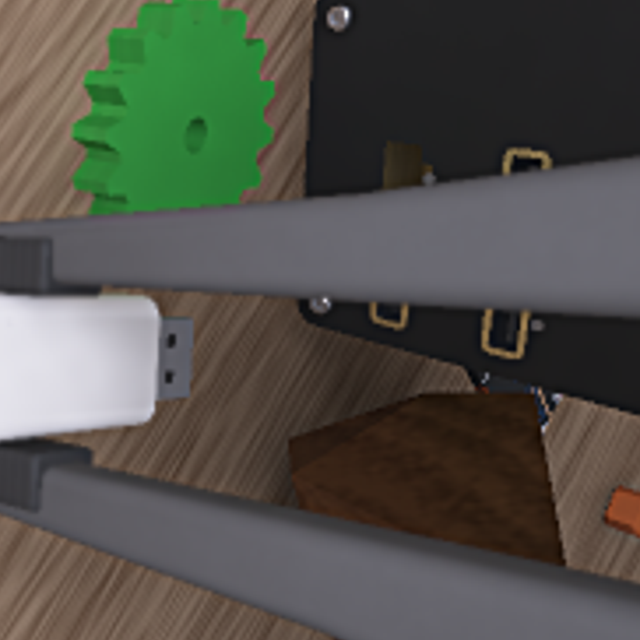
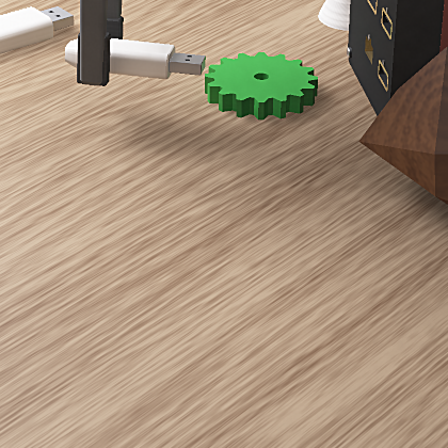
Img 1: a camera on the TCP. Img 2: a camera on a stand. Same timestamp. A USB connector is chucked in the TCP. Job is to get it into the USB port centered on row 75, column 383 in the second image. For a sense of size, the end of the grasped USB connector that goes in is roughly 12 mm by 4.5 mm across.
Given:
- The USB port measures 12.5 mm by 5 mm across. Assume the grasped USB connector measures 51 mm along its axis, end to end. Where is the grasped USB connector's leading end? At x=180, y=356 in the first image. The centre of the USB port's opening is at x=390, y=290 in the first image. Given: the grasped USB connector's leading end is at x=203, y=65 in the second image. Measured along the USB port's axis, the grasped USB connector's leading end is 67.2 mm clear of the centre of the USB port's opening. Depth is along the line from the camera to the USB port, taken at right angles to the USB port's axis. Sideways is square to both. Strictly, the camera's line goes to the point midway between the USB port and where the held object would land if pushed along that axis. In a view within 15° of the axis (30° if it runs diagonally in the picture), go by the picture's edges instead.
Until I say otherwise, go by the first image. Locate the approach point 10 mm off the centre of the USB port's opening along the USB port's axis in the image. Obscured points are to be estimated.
x=361, y=304

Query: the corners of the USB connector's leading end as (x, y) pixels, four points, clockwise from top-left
x=169, y=315, x=195, y=317, x=190, y=397, x=165, y=394

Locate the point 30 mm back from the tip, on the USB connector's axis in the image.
x=47, y=362

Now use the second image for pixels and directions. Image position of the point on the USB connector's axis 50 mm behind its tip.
x=70, y=51

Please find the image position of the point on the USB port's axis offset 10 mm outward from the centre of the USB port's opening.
x=357, y=77

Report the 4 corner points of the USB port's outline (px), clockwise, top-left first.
x=379, y=62, x=387, y=76, x=386, y=88, x=378, y=74

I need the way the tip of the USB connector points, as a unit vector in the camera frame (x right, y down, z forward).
[0.99, 0.11, -0.02]

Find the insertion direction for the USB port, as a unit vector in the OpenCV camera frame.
[0.97, -0.09, 0.21]

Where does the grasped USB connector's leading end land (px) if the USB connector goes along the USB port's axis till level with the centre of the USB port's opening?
x=377, y=55

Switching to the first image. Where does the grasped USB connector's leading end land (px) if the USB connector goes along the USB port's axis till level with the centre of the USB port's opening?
x=414, y=247

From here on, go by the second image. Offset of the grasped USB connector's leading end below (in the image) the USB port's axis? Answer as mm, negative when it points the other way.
-7.6

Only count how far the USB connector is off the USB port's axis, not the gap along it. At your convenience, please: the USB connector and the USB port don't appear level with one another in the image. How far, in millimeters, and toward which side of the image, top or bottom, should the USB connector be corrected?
Toward the bottom, 7.6 mm

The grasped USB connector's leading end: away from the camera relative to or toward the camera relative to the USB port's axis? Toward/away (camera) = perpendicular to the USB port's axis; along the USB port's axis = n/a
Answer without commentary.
away

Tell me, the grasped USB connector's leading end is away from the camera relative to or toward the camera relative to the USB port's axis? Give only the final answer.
away

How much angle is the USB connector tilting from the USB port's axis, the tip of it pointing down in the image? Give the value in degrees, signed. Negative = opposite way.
+9

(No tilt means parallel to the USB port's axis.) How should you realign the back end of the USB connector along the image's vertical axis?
Tilt it down

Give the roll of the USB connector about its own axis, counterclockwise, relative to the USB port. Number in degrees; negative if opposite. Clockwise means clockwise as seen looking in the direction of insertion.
+10

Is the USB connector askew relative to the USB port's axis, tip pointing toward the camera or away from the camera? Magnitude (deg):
toward, 14 degrees

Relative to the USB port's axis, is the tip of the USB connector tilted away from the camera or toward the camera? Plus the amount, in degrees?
toward, 14 degrees

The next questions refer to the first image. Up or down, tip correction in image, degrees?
Up 12°

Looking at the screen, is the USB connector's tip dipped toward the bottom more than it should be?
Yes

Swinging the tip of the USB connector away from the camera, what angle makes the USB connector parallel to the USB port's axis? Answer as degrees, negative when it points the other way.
-12
